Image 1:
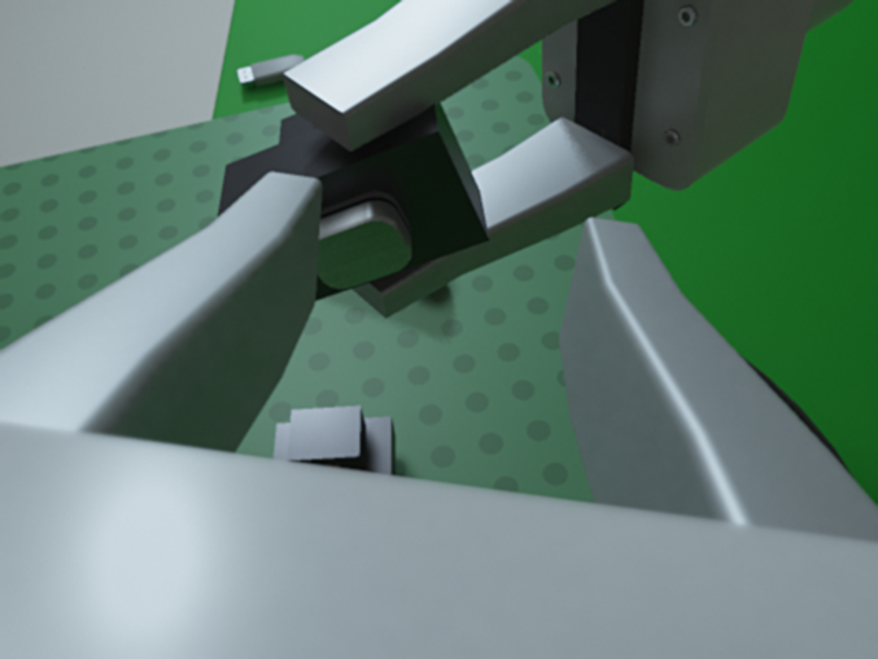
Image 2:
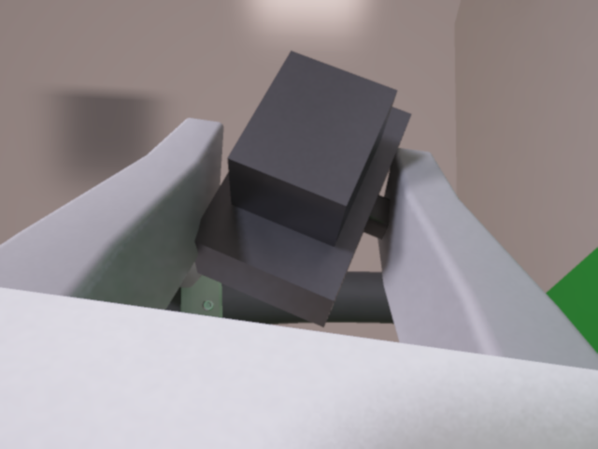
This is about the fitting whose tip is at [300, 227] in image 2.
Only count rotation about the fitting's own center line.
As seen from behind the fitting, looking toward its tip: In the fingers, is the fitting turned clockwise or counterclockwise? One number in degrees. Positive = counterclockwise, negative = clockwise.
-16
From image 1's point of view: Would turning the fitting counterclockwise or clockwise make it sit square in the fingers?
Clockwise
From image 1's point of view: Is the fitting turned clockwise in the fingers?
No
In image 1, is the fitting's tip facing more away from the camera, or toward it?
Toward
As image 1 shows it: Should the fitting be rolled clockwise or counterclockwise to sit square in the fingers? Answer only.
Clockwise
